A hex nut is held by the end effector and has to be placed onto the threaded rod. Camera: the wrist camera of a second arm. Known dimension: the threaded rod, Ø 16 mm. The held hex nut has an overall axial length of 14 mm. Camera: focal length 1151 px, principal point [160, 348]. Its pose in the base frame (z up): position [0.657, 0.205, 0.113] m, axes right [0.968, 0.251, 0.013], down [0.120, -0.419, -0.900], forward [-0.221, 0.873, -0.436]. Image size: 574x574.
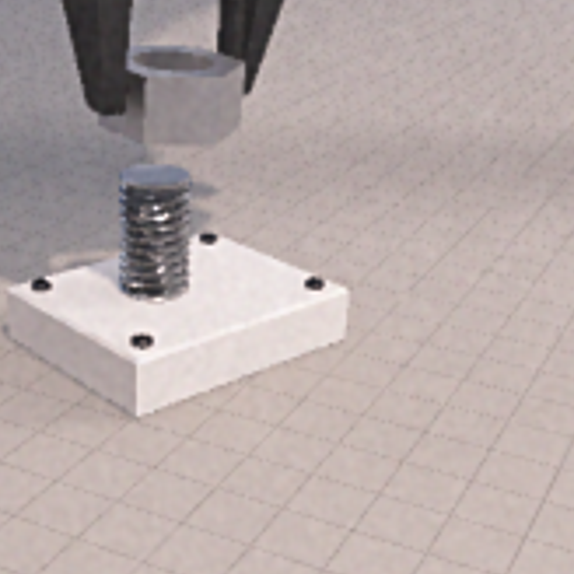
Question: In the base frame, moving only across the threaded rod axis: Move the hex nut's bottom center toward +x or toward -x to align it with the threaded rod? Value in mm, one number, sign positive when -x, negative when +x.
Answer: 4
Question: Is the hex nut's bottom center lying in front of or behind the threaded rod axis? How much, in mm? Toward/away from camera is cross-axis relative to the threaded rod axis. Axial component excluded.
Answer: Can't tell exactly from this view: somewhere between 7 mm in front and 4 mm behind. I'd look again from closer, or from another side.
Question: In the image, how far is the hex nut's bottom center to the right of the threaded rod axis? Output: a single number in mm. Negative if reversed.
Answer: 3
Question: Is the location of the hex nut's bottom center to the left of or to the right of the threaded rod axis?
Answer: Right
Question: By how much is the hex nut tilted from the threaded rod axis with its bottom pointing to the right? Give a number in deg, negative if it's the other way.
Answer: -2
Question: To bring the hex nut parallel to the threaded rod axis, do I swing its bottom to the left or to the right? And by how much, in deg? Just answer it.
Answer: Right, 2°
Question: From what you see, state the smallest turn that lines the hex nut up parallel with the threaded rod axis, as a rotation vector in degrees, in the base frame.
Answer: [-1, -3, 0]
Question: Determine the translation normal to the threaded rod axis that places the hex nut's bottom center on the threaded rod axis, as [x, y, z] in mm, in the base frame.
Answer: [-3.7, 3.2, 0.0]
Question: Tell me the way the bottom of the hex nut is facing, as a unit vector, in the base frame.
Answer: [-0.05, 0.02, -1.00]
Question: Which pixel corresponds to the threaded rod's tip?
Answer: [155, 173]
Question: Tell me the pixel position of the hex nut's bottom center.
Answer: [169, 126]
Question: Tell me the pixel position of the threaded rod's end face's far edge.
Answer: [155, 163]
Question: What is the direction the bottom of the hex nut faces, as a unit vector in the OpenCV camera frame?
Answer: [-0.05, 0.89, 0.46]
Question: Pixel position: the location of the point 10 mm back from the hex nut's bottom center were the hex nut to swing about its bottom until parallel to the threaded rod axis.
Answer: [170, 78]
